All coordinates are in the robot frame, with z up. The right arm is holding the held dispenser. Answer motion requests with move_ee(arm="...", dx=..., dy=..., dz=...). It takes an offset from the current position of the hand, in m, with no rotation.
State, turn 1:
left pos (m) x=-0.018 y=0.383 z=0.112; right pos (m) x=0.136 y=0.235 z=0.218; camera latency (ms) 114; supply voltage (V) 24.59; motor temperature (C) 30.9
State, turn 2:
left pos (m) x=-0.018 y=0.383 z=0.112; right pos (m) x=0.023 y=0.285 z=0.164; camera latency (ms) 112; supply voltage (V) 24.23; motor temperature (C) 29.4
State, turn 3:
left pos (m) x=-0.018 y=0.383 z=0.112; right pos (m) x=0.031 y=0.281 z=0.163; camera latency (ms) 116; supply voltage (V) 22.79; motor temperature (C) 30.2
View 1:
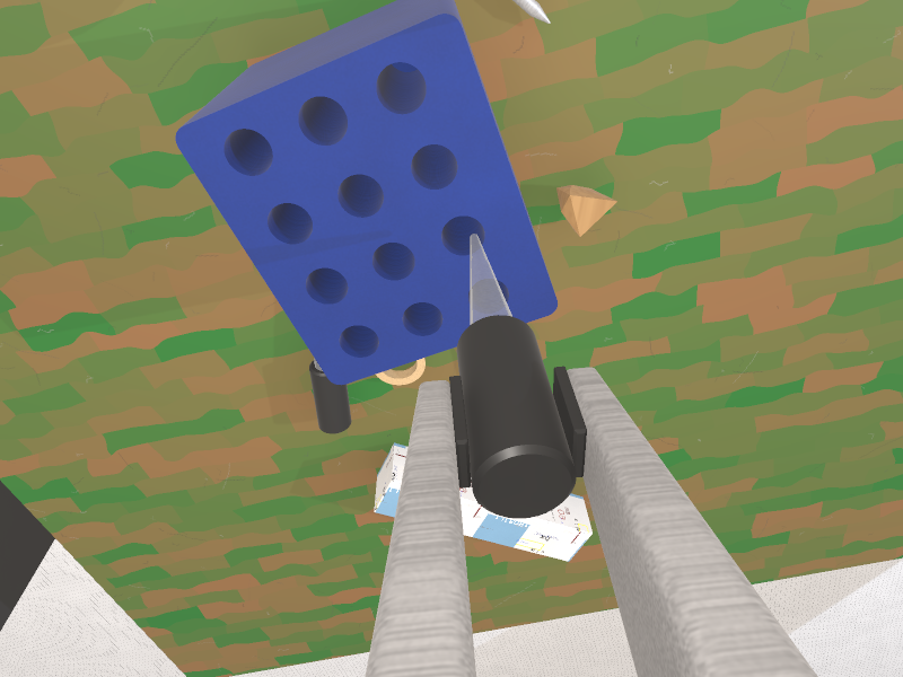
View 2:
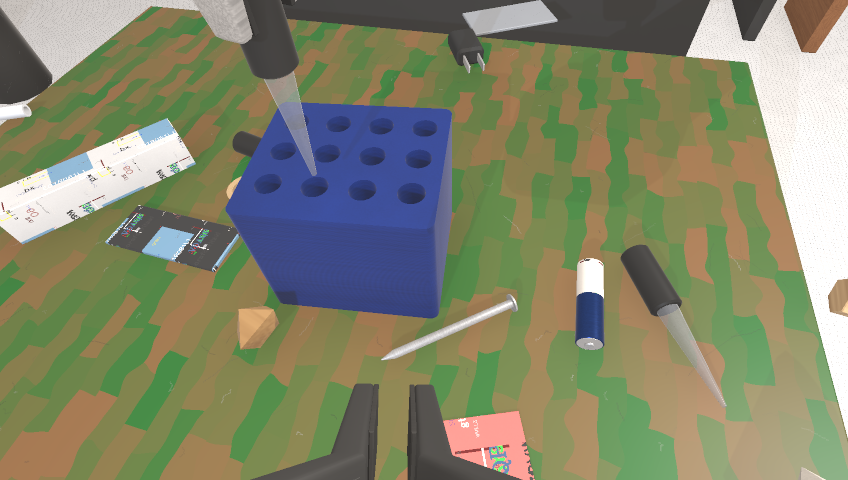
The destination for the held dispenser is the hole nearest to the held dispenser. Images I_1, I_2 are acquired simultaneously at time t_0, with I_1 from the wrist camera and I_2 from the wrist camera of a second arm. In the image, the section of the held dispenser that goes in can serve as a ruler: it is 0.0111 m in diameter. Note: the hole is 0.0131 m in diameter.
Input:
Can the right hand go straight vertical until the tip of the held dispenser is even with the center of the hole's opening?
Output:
move_ee(arm="right", dx=0.000, dy=0.000, dz=-0.013)
